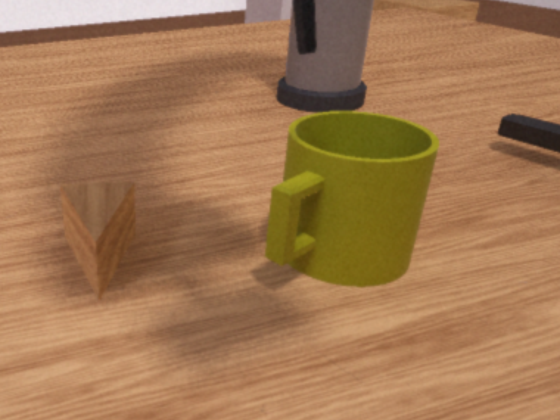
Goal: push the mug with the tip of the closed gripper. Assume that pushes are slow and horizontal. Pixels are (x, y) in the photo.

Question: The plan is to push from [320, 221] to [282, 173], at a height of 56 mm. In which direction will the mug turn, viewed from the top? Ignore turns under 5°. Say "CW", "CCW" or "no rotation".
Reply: CW
